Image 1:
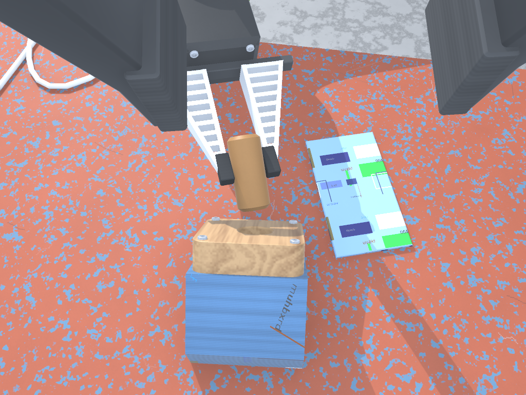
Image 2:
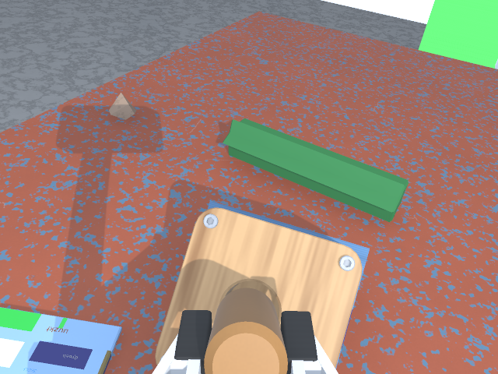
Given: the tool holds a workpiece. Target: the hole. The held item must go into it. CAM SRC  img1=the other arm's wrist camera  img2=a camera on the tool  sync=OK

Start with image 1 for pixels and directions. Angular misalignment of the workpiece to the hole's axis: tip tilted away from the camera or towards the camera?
towards
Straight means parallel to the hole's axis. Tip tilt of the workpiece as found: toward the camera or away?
As found, the tip is tilted 4° toward the camera.
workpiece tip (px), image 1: (254, 209)
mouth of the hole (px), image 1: (255, 230)
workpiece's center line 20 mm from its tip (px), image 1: (249, 174)
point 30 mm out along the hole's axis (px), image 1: (257, 178)
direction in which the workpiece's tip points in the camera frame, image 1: [0.15, 0.98, 0.09]
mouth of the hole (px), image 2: (249, 311)
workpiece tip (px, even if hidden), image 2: (246, 316)
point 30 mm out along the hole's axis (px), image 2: (232, 326)
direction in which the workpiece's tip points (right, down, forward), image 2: [0.00, 0.02, 1.00]
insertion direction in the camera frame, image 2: [0.16, 0.13, 0.98]
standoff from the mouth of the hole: 1.23 cm
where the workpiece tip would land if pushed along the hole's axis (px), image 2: (252, 311)
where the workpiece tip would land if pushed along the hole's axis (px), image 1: (253, 230)
